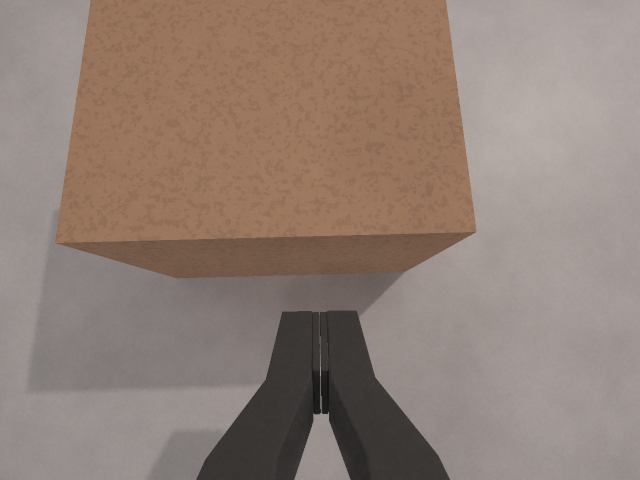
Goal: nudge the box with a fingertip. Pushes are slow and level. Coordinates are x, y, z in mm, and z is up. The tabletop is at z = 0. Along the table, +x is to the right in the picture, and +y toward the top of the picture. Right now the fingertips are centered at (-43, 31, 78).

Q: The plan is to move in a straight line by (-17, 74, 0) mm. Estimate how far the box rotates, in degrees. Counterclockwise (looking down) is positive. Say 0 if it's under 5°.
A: 0

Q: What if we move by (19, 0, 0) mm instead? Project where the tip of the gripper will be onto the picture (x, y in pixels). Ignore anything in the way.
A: (380, 333)

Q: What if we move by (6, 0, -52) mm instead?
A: (333, 329)

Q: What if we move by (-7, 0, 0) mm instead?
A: (298, 333)

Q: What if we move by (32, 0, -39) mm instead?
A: (394, 329)

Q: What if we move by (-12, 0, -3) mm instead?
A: (282, 332)

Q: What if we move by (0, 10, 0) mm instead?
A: (319, 301)

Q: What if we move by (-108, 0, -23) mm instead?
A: (34, 331)

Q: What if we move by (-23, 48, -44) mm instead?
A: (269, 222)
